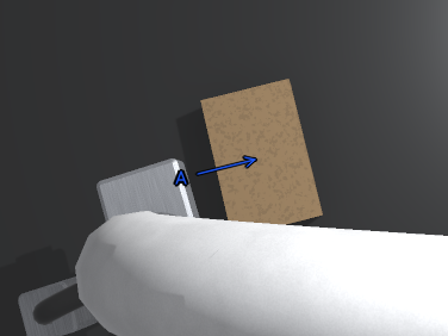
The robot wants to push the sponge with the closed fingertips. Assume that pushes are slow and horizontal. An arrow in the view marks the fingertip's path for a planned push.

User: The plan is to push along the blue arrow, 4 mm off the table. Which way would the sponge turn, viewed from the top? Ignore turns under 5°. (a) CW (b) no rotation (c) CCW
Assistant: b
